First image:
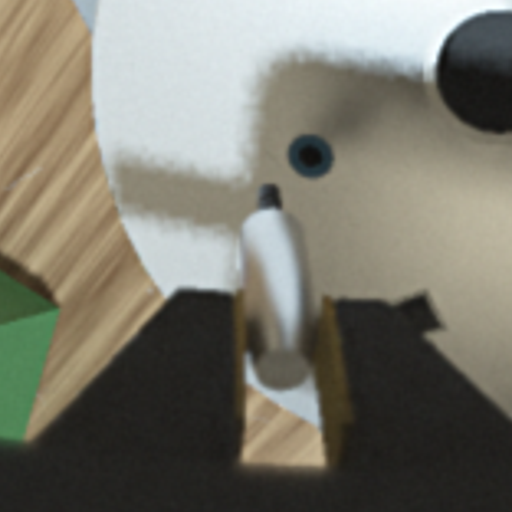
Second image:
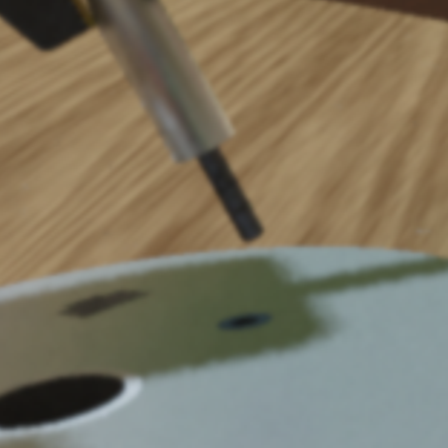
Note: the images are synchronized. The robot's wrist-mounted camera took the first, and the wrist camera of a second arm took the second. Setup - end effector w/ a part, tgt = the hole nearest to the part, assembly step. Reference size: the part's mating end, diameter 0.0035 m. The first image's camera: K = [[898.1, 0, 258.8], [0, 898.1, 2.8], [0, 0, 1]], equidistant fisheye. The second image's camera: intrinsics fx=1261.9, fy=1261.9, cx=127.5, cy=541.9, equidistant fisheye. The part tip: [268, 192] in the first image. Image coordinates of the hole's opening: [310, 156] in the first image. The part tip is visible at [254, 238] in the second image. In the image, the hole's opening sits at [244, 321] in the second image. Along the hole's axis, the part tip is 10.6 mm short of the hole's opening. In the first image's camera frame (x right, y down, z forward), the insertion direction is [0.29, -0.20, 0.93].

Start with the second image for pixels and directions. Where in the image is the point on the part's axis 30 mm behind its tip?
[145, 42]
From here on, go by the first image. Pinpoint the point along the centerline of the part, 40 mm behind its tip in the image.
[280, 354]
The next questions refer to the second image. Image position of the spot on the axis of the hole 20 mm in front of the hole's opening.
[219, 176]
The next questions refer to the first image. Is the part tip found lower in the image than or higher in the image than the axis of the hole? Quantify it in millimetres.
lower, 2 mm
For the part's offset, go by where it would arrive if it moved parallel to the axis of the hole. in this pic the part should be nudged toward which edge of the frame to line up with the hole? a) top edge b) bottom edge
a
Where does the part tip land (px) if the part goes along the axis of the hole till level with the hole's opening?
[287, 166]
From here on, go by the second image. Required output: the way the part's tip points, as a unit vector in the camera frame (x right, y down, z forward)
[0.49, 0.79, 0.37]
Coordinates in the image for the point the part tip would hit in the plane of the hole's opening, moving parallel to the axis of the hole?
[267, 312]
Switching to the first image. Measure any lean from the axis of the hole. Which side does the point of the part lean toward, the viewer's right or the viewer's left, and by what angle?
The viewer's left, 18°
